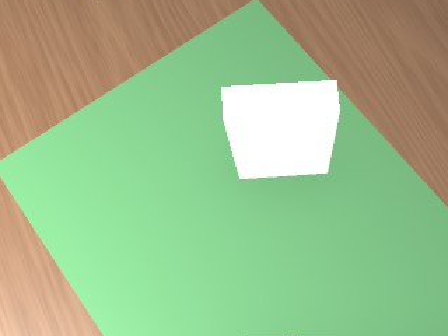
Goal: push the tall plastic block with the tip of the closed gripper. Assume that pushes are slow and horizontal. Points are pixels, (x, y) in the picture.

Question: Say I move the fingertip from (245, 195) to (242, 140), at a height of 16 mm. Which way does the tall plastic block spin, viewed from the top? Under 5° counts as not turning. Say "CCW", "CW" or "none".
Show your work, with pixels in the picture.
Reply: In the picture, it goes mostly up.
The center of mass is at (281, 135). Projected to the push's height, it's at (282, 156).
The push's line passes left of the center of mass.
Pushing up, left of the center of mass, turns it clockwise.
Answer: CW
